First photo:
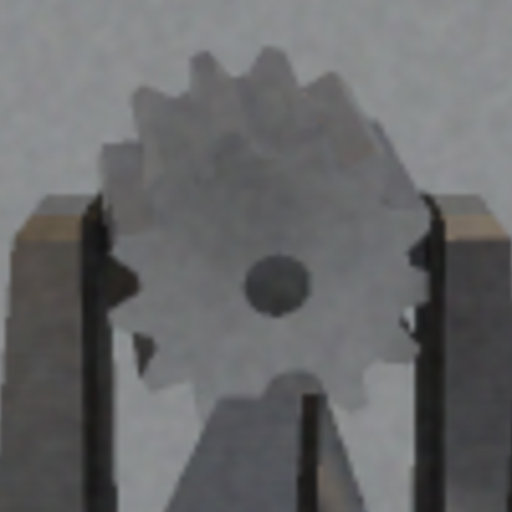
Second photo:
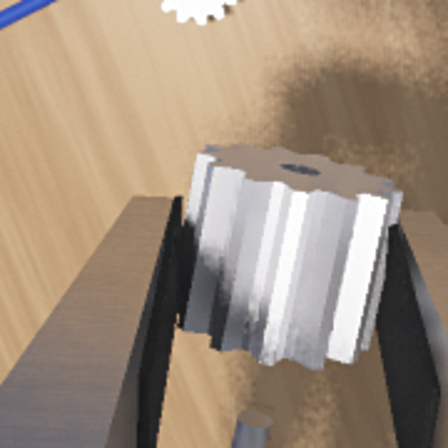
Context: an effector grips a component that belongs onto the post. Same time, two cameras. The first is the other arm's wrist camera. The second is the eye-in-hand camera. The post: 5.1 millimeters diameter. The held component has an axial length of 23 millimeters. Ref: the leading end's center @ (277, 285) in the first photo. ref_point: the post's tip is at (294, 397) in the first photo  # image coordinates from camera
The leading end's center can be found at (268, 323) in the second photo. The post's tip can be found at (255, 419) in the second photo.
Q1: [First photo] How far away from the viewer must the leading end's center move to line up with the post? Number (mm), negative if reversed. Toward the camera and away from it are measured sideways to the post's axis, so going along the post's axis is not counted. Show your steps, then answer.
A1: The first photo: leading end at (277, 285), post at (294, 397)
The second photo: leading end at (268, 323), post at (255, 419)
Let g be the gap along the axis, d the offset away from the first photo's camera, and s the offset to the right in the first photo
s ≈ 1.6 mm
In the first photo it looks 9.6 mm out along the axis: 0.47 g - 0.88 d + 0.01 s = 9.6
In the second photo it looks 13.2 mm out along the axis: 0.9 g - 0.43 d + 0.08 s = 13.2
Solving: g = 12.5 mm, d = -4.2 mm
Answer: 4.2

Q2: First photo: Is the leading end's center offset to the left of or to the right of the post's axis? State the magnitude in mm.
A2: right, 1.6 mm

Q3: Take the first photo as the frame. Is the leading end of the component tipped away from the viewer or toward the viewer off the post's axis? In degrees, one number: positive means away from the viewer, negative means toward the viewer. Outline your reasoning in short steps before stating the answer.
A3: Leading end at (277, 285)
20 mm back along its center line: (249, 202)
If it were straight, that would be at (249, 202)
The difference has a component of 0.0 px away from the viewer
At about 9.72 px/mm, that's 0.0 / 9.72 = 0.0 mm
Its rear end leans asin(0.0 / 20) = 0° that way
Answer: 0
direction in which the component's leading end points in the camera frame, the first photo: [0.21, 0.41, -0.89]
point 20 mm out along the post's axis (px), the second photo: (282, 285)
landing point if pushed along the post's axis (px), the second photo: (252, 404)
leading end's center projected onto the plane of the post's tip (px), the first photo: (298, 347)
